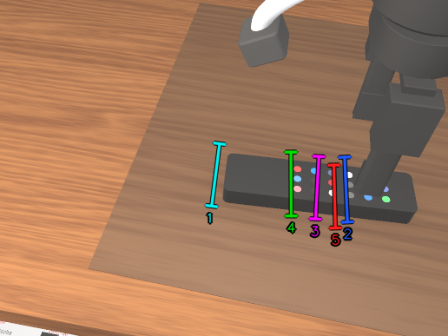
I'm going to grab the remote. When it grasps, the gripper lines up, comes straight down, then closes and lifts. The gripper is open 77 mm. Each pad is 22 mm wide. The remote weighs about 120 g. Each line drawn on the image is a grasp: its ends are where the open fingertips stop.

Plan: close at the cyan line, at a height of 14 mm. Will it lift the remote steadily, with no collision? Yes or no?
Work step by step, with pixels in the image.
Open fingertips: (211, 206) and (219, 143)
Way in: clear.
The fingers overlap it by 5 mm from their tips.
They meet a corner or a slope.
That's too steep for friction to hold.
Answer: No
